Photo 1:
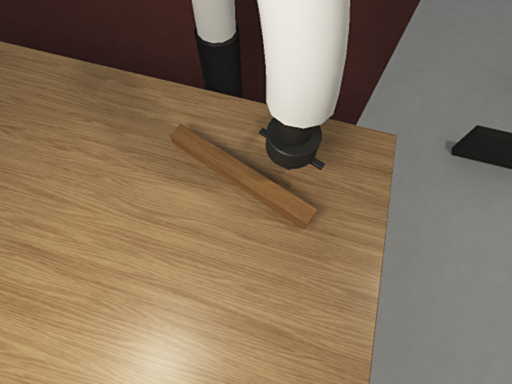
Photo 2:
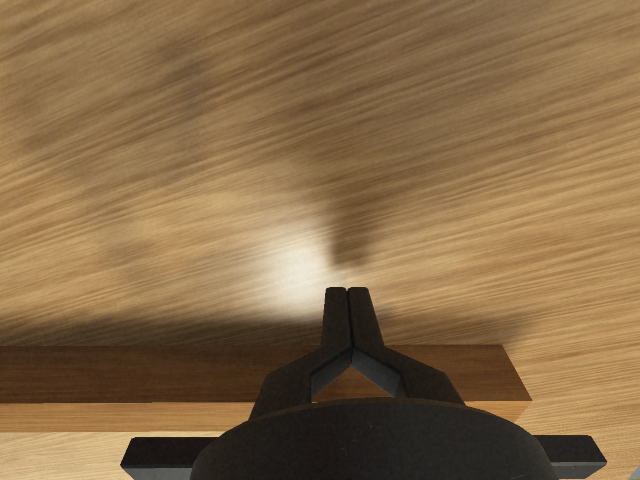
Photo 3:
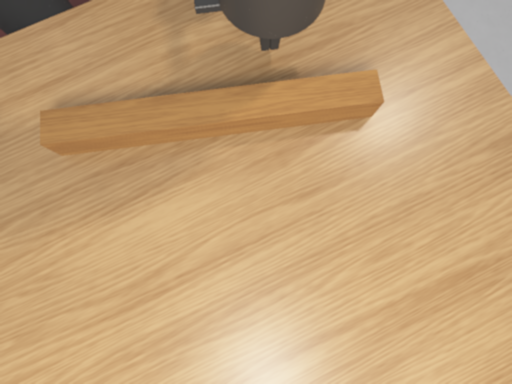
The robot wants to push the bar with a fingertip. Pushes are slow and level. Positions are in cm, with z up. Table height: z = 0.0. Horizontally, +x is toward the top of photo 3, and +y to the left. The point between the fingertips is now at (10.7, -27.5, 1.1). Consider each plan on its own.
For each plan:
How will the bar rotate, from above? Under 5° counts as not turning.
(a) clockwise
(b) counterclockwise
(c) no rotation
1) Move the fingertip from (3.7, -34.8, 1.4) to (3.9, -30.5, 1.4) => c
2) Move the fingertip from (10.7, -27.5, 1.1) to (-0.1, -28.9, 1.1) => a
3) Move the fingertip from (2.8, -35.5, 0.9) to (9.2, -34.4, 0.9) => b
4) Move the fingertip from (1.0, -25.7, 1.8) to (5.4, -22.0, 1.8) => c
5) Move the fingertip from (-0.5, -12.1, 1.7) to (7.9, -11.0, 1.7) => a
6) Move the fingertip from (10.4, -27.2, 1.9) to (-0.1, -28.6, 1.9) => a
